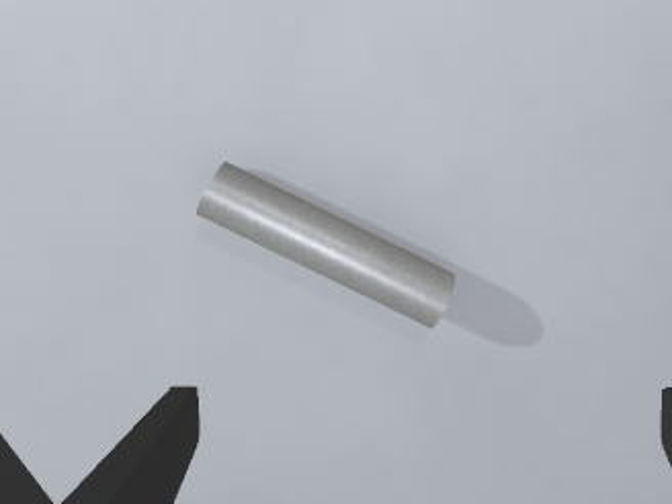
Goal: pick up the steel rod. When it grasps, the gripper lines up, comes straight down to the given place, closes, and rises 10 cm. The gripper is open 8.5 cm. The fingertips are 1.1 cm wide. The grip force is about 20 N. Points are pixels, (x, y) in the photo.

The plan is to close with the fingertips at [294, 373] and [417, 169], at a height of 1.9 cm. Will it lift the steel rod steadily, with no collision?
No
